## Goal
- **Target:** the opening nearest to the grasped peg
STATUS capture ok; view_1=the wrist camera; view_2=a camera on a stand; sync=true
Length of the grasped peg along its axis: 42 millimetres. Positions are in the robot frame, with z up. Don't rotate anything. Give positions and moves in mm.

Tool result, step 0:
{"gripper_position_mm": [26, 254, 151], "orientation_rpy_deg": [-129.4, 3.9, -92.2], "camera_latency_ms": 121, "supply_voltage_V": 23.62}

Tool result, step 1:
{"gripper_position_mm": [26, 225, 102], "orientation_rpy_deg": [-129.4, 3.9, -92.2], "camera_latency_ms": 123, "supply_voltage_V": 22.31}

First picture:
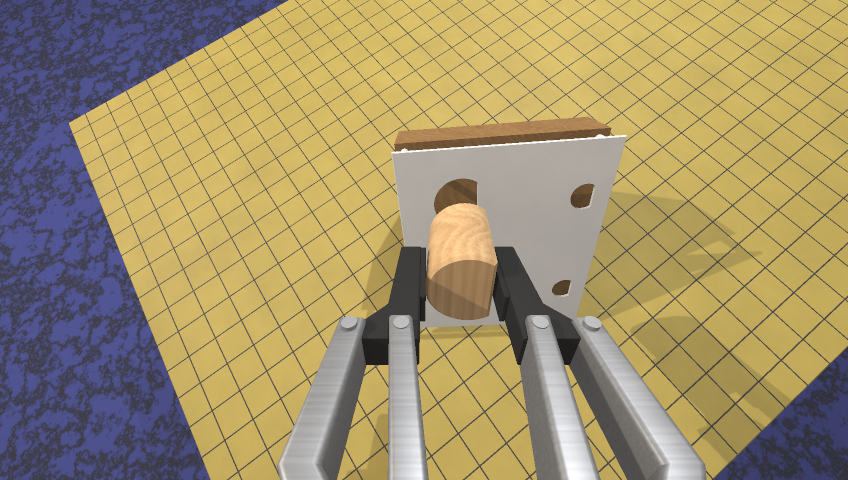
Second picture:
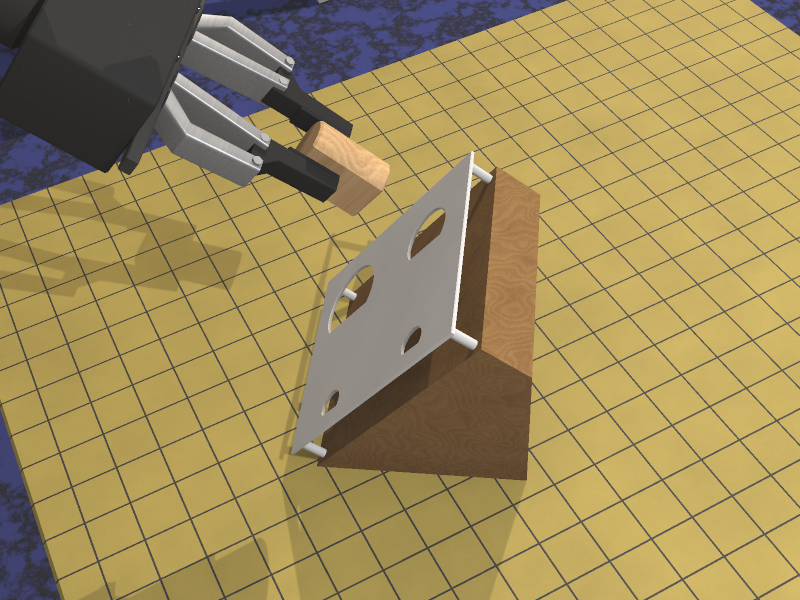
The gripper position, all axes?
[26, 225, 102]
